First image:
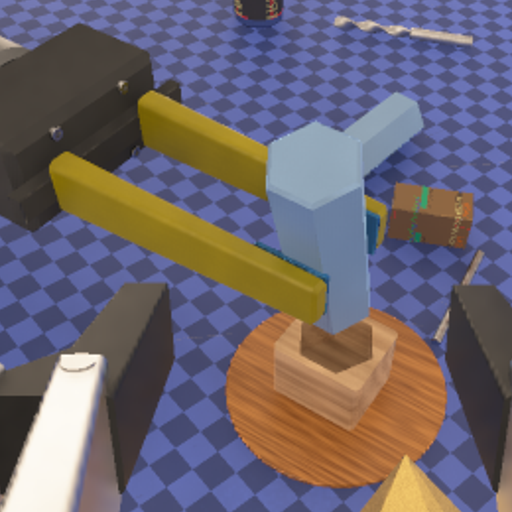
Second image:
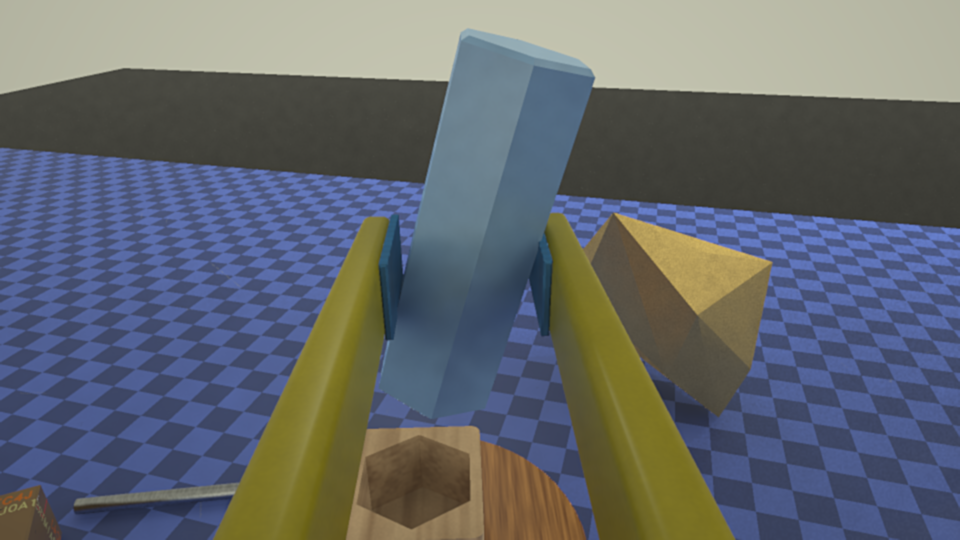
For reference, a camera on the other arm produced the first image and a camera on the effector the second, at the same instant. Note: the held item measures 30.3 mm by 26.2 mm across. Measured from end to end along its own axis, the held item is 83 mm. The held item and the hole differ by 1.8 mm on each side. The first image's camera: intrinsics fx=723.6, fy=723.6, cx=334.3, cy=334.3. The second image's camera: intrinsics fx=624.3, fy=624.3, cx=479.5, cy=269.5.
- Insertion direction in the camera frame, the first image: [-0.06, 0.62, 0.79]
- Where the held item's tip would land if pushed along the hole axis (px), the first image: (329, 349)
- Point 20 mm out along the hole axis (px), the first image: (339, 309)
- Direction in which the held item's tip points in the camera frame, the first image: [0.07, 0.41, 0.91]
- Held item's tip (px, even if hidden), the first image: (334, 299)
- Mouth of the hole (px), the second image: (415, 477)
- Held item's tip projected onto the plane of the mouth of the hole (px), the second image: (437, 476)
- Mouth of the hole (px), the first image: (336, 339)
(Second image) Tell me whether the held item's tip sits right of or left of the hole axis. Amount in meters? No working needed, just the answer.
Right, 0.0060 m
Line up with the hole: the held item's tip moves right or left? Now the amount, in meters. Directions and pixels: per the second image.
Left, 0.0060 m
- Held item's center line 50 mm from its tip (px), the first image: (323, 227)
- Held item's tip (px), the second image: (432, 383)
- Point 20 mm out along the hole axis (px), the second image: (411, 420)
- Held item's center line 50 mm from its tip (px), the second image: (483, 201)
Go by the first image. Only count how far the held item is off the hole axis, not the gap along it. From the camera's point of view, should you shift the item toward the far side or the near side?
The far side
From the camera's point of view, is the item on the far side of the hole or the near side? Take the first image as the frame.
The near side
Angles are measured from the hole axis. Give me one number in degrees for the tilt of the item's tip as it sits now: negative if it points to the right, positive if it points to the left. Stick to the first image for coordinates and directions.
-6°
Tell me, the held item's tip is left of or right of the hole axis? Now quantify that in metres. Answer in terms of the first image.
Left, 0.0024 m
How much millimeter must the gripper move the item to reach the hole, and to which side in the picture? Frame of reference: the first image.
2.4 mm to the right
